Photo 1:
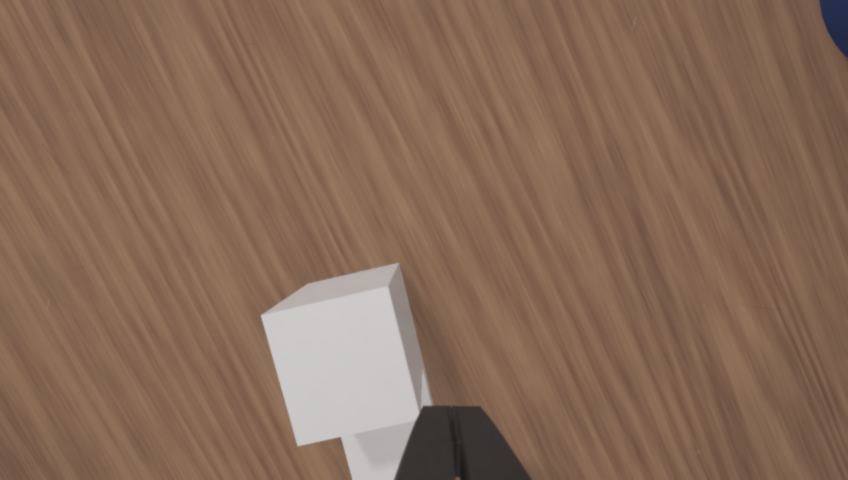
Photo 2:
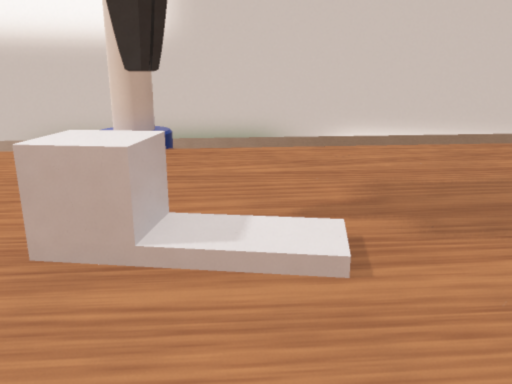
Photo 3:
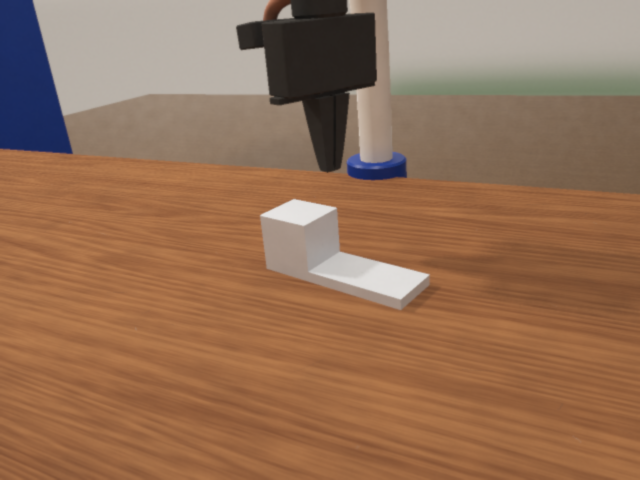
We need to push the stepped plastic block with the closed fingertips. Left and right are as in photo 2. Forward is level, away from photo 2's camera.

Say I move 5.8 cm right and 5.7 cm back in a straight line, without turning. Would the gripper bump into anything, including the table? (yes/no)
no
